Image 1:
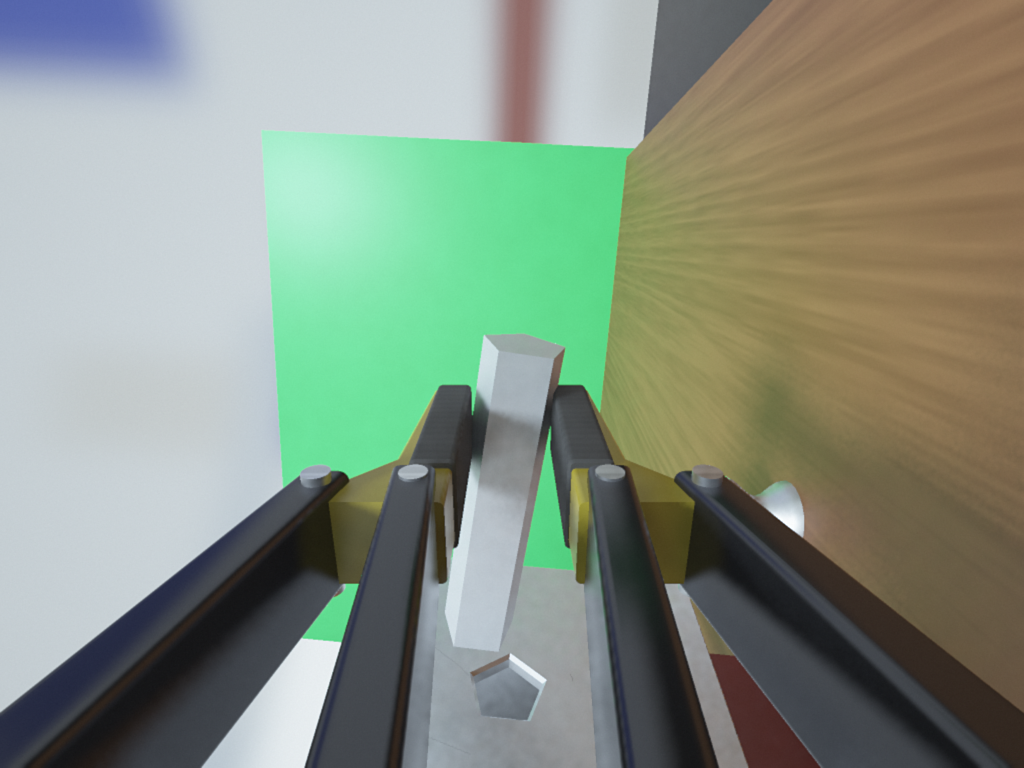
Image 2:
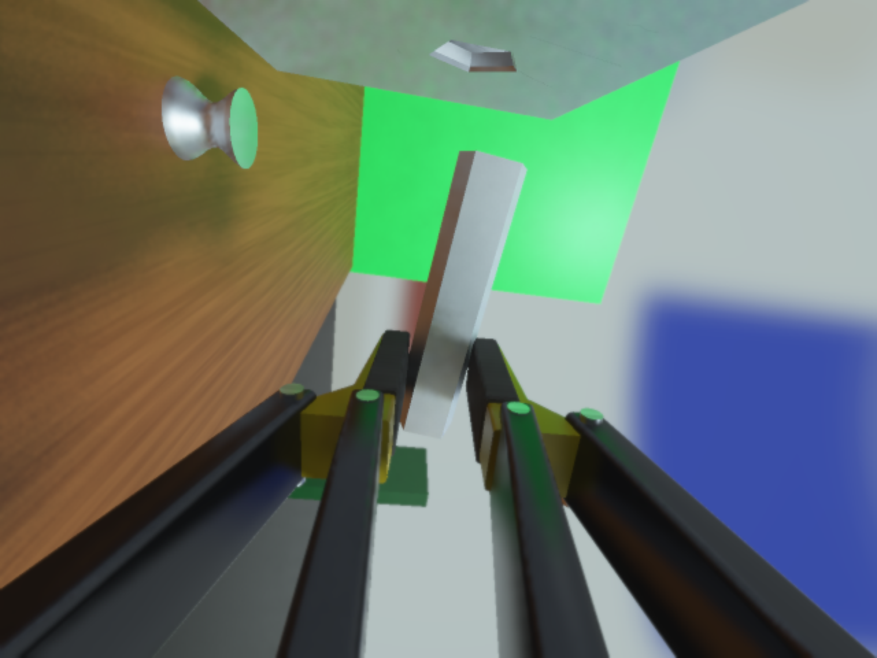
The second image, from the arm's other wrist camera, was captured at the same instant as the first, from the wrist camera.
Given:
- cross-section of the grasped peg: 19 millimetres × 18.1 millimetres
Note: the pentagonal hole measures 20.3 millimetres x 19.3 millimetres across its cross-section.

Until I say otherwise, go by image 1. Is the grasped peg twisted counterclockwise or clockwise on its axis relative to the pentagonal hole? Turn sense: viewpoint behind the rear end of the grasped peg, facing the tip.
counterclockwise
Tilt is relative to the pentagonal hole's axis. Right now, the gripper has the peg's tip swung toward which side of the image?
Left
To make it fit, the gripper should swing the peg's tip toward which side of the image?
Right
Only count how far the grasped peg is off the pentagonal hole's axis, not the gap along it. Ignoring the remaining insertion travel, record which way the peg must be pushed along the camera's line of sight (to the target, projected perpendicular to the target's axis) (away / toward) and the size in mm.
Toward, 0.7 mm
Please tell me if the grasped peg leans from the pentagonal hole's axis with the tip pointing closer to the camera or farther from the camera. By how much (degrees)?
0°
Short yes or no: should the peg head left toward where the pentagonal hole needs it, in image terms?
No
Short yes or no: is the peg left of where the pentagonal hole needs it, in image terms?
Yes
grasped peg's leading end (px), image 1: (478,624)
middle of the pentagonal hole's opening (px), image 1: (507,687)
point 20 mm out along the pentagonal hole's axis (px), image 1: (510,632)
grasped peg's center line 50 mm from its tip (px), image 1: (505,464)
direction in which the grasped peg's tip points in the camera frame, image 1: [-0.15, 0.93, 0.32]
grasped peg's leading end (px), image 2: (494,159)
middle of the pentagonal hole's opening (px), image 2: (475,59)
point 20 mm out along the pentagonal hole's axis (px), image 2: (462,148)
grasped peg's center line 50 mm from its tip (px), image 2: (446,334)
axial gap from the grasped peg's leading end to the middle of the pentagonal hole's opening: 21.2 mm
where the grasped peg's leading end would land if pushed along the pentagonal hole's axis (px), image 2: (511,66)
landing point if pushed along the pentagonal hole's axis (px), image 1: (475,683)
